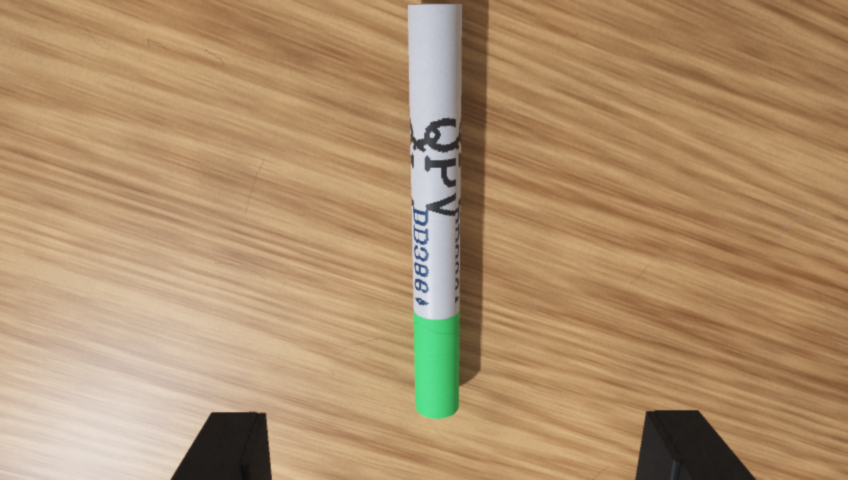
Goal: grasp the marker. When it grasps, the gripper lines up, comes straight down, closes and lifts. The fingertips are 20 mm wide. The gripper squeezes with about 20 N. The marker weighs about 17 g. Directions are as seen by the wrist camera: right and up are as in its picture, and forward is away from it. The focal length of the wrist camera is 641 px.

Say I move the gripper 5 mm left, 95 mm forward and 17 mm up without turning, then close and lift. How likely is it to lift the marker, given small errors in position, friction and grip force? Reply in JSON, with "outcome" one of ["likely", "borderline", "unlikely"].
{"outcome": "likely"}

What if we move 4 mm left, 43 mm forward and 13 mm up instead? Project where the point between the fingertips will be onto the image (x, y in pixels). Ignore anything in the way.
[433, 351]

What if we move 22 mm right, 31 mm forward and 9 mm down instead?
[534, 445]

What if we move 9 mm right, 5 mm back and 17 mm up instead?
[504, 376]

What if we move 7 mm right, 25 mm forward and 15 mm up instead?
[478, 357]

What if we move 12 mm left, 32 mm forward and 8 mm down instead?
[404, 439]

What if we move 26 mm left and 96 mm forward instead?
[370, 362]

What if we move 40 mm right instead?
[648, 450]
